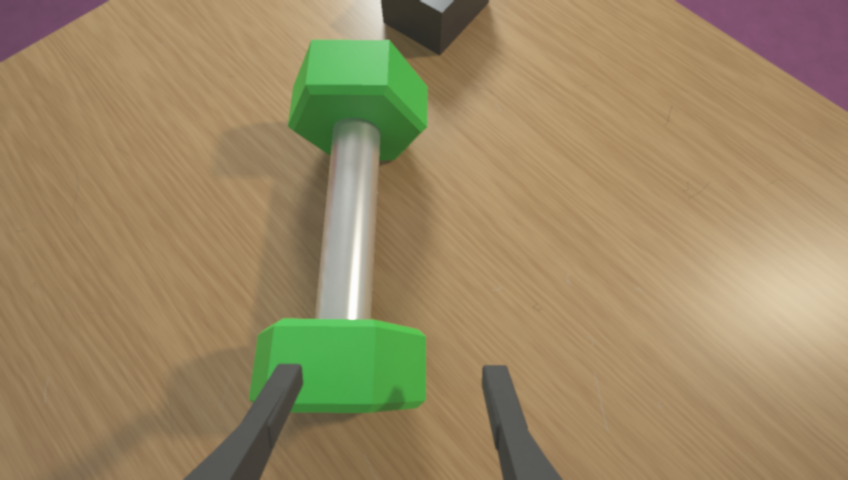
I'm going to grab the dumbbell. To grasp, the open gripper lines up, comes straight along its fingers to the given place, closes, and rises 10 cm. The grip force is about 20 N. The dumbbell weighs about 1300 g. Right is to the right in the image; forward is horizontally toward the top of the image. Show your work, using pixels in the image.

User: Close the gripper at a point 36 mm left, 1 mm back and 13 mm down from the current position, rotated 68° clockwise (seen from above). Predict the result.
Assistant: Open fingertips: [270, 303] and [313, 464]
Their height above the table: 63 mm
Way in: clear.
The fingers overlap it by 2 mm from their tips.
They meet a corner or a slope.
That's too steep for friction to hold.
Answer: It slips out of the fingers as they lift.
